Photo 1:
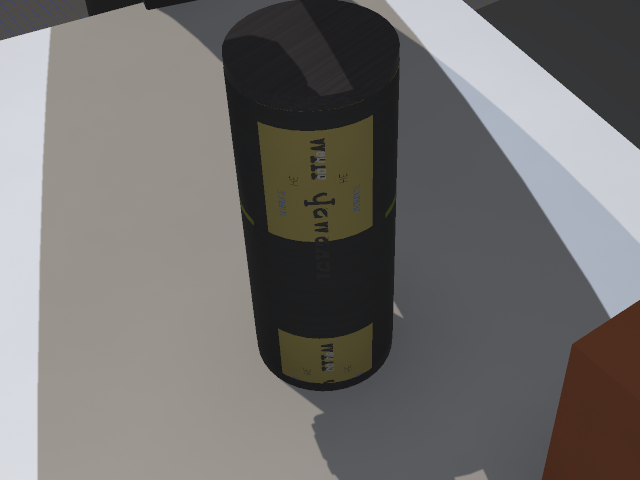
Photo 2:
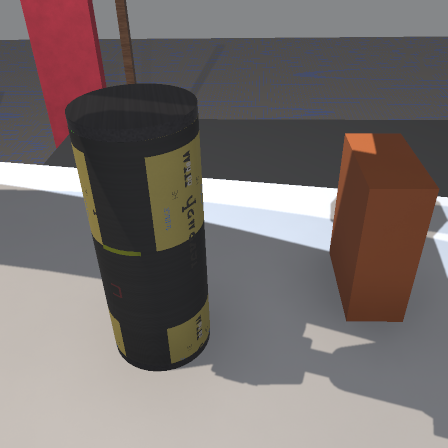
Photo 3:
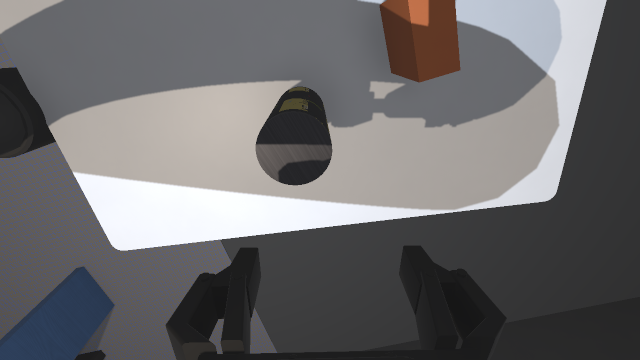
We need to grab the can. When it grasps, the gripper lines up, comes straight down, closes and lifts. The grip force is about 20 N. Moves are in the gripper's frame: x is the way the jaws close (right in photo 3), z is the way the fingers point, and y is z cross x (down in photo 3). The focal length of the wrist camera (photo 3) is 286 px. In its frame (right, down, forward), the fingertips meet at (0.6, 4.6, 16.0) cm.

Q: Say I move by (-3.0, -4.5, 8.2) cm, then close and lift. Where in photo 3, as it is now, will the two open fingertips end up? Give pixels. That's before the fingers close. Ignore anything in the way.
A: (231, 141) and (337, 140)

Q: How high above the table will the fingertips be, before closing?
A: 11.5 cm

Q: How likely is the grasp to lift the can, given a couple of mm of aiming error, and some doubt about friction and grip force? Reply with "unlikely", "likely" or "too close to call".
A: likely

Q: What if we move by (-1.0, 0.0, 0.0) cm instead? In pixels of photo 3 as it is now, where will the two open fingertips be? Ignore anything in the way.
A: (241, 263) and (383, 260)

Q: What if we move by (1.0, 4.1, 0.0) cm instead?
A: (282, 314) and (409, 311)

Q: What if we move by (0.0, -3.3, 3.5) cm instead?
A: (264, 182) and (391, 181)

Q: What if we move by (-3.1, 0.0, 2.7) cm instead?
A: (218, 234) and (342, 233)
